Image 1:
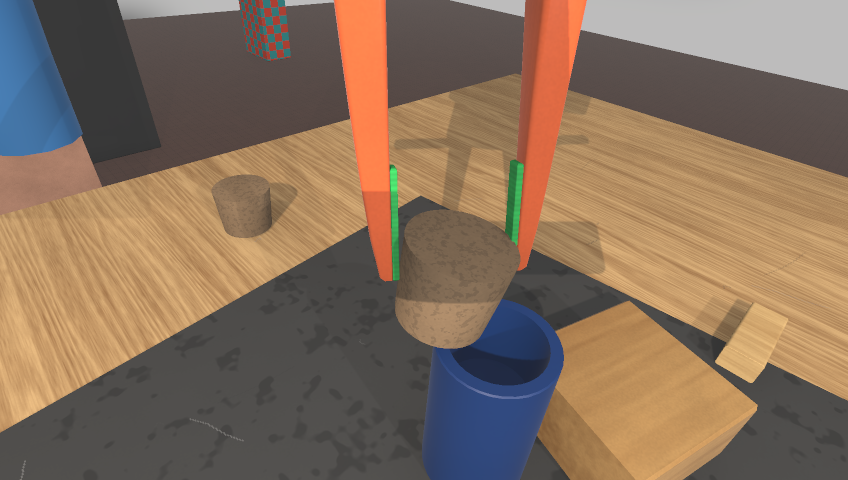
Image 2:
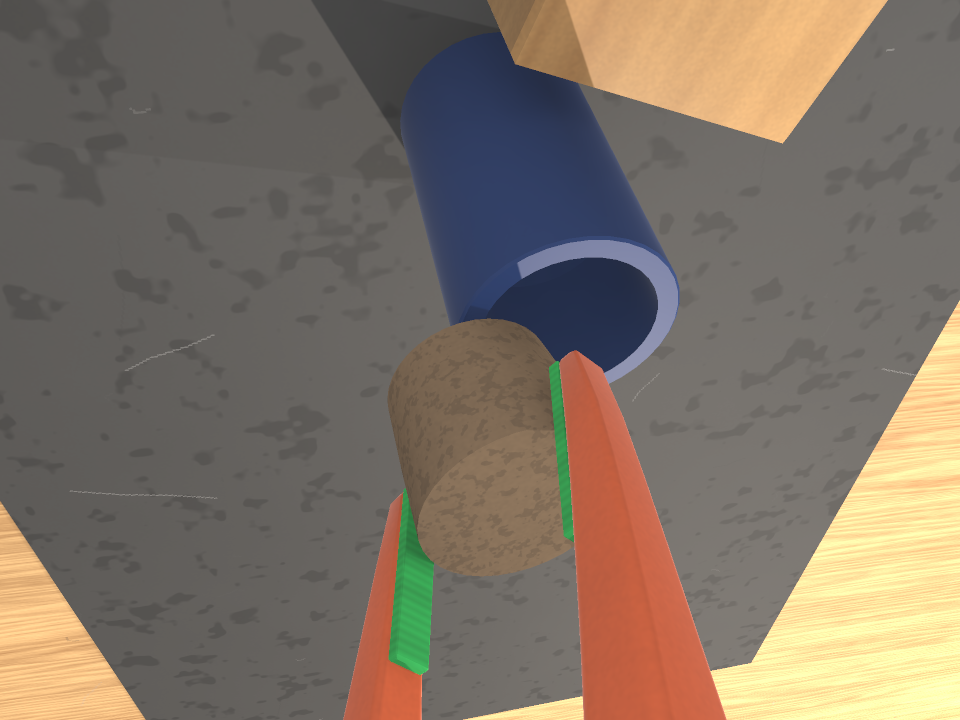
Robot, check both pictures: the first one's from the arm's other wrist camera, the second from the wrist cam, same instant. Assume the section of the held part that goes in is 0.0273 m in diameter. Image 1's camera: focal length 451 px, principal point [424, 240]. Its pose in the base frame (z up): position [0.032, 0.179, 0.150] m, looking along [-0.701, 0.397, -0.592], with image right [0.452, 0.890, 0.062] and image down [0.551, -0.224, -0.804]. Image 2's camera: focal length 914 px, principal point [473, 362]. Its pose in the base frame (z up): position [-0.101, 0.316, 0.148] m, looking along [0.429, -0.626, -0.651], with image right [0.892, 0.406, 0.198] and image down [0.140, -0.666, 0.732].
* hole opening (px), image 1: [498, 341]
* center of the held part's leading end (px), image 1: [440, 312]
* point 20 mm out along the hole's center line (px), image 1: [511, 286]
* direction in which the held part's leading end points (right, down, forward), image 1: [-0.21, 0.80, 0.57]
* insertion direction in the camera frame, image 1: [-0.06, 0.80, 0.59]
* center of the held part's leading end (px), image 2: [469, 385]
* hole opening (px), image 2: [569, 327]
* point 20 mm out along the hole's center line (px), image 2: [608, 430]
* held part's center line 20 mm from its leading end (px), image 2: [513, 483]
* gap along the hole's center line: 4.0 mm
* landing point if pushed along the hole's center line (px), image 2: [464, 366]
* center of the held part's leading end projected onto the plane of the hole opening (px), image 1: [439, 322]

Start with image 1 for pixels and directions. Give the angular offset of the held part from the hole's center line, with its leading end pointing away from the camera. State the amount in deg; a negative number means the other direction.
-3

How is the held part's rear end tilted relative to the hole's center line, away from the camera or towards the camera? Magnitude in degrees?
away, 3°

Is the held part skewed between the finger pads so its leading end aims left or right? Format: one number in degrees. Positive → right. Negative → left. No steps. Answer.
-10

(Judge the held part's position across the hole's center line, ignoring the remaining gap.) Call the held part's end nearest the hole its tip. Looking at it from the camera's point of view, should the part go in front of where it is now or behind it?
front

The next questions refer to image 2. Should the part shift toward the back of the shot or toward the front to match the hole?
Toward the front

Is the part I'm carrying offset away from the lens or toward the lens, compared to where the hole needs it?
It's offset away from the lens.
